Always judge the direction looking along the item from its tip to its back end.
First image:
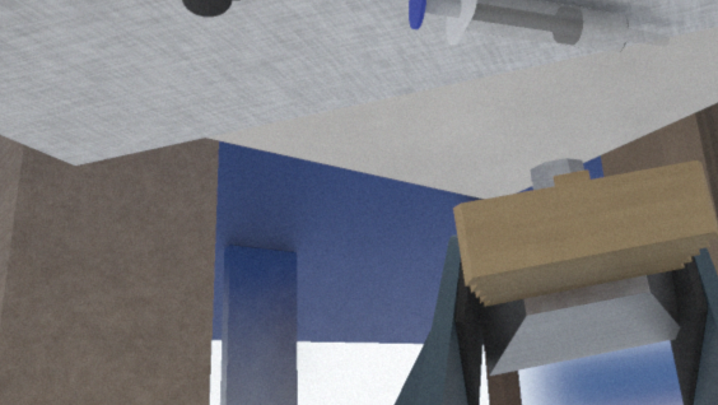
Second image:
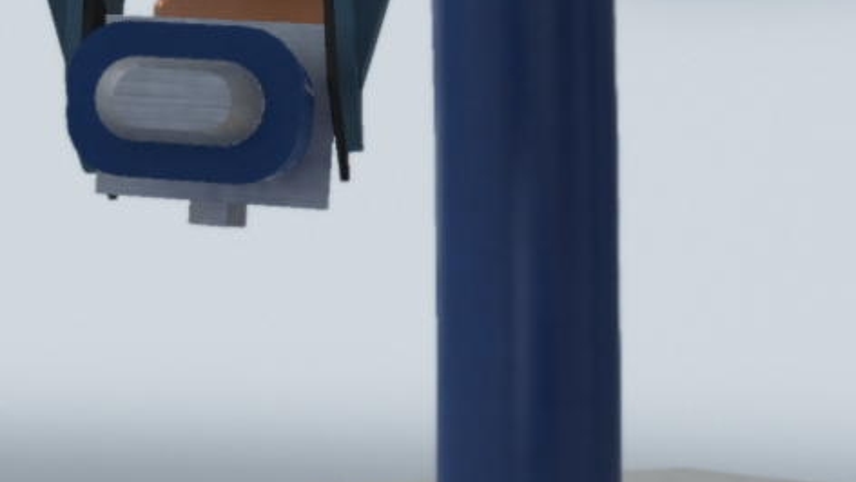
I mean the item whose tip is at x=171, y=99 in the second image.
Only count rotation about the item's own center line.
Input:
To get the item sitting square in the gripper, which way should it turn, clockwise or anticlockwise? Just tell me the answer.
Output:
Anticlockwise
